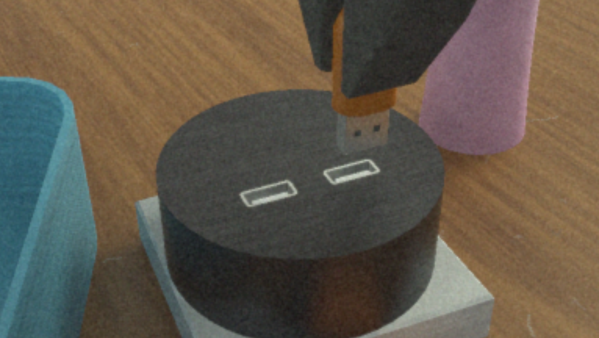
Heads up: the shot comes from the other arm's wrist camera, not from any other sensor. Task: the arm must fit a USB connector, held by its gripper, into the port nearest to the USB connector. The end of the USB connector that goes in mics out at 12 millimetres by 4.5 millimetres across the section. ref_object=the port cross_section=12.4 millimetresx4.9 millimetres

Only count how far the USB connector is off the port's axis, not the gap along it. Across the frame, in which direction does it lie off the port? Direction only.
right
